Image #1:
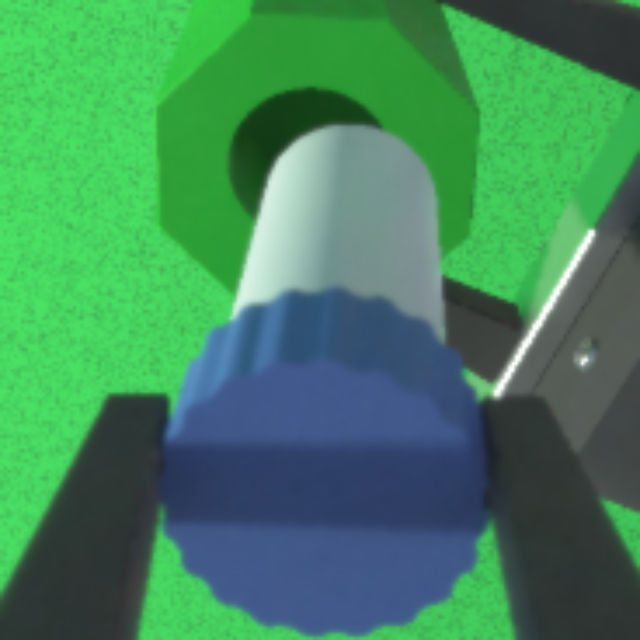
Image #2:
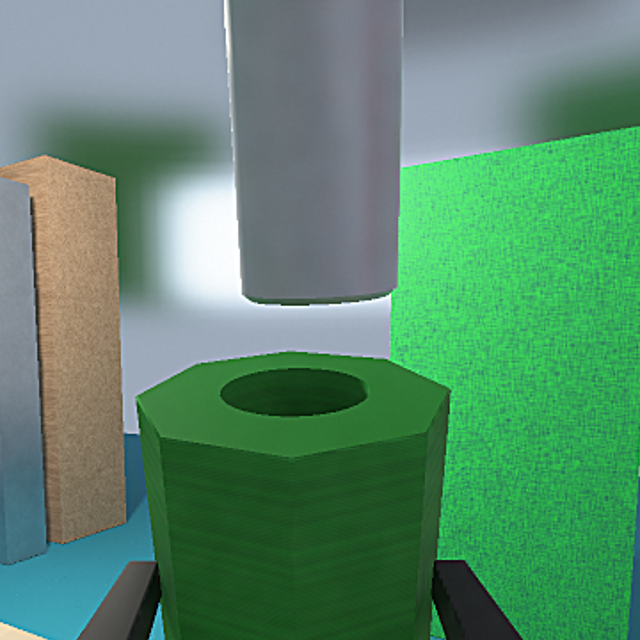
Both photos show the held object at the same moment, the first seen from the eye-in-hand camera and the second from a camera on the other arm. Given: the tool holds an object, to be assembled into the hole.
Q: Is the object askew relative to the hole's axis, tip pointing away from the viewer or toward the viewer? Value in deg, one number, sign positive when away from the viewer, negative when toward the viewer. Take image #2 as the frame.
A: -4
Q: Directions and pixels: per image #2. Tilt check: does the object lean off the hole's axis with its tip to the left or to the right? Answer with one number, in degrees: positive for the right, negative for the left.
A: 1
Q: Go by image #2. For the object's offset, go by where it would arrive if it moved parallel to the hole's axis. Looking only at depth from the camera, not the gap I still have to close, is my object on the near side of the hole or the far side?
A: It's on the near side.
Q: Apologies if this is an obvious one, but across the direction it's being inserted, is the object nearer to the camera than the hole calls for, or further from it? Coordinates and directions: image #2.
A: nearer
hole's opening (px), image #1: (310, 165)
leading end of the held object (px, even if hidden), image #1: (350, 200)
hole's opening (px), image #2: (294, 389)
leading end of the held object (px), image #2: (318, 295)
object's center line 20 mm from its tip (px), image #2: (315, 144)
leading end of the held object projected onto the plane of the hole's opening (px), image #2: (318, 398)
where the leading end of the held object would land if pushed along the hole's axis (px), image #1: (348, 155)
